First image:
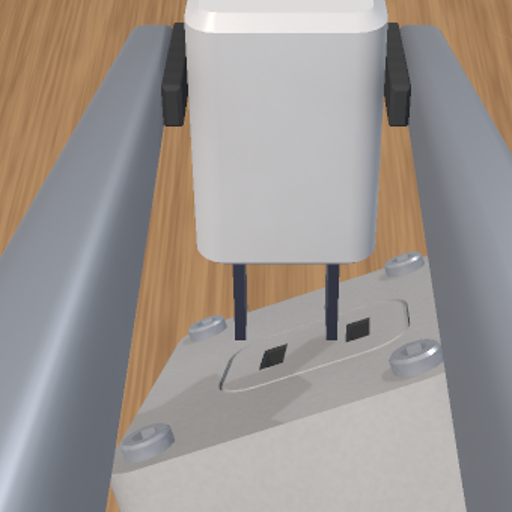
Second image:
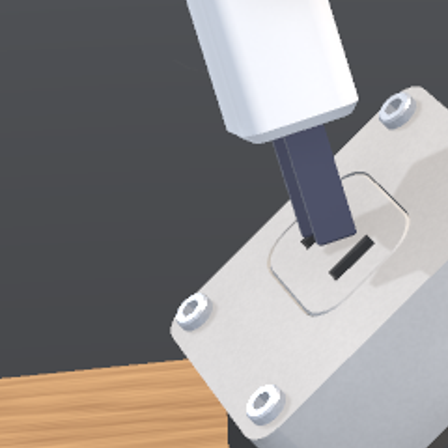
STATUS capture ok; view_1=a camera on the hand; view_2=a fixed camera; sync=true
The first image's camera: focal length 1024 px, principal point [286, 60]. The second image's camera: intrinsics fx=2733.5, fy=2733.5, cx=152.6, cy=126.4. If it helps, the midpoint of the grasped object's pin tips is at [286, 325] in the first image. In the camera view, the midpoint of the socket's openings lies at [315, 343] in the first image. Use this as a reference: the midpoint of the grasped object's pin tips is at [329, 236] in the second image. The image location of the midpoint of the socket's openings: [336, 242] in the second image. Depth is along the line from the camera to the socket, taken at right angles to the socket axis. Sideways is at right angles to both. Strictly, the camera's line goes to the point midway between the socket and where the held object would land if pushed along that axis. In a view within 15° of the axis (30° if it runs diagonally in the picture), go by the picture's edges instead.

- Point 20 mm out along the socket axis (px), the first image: [269, 210]
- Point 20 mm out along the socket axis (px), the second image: [257, 163]
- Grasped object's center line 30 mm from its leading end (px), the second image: [272, 52]
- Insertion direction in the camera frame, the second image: [0.64, 0.62, 0.45]
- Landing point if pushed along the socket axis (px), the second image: [343, 250]
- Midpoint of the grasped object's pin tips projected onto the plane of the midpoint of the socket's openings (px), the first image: [294, 349]
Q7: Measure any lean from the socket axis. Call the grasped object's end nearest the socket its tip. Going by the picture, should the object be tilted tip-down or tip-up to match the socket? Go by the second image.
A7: tip-up
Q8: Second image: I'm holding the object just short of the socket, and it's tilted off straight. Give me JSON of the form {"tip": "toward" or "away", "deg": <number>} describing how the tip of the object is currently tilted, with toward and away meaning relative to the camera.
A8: {"tip": "toward", "deg": 21.2}
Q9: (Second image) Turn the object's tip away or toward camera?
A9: away
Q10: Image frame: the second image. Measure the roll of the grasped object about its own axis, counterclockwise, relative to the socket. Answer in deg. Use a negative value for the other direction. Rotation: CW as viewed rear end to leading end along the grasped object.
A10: 0.0
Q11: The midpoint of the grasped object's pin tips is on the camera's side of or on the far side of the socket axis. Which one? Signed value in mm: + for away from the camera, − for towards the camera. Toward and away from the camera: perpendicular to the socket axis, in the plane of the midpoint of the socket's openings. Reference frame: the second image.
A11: -3
